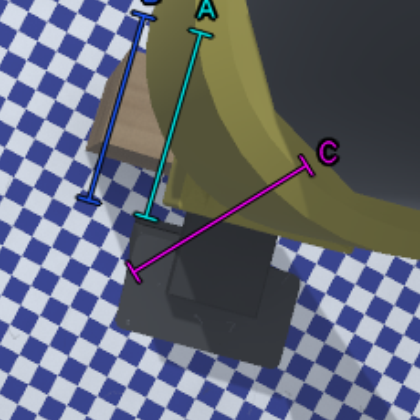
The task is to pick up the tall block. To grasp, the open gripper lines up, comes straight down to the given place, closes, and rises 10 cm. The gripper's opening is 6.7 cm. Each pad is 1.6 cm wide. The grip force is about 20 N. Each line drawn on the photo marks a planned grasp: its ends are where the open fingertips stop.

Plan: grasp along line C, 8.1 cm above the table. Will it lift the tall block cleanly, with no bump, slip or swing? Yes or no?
No
